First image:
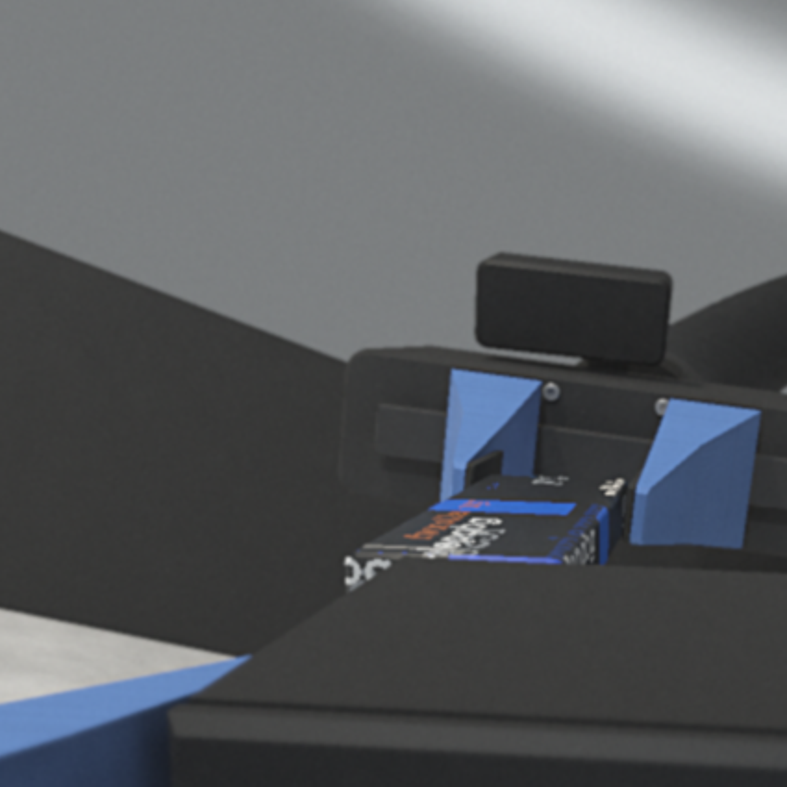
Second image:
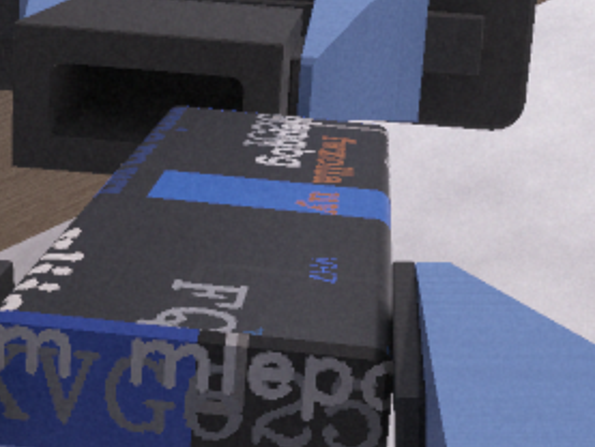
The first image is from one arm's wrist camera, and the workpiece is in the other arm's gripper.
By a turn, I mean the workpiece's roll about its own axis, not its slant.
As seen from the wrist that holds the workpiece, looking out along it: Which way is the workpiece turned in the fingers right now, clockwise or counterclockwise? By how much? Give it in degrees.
6° clockwise
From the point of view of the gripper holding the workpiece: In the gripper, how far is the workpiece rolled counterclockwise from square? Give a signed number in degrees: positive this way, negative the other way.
-6
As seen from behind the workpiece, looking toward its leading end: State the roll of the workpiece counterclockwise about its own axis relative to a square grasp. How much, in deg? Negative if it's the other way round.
-6
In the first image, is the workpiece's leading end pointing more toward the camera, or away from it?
Toward
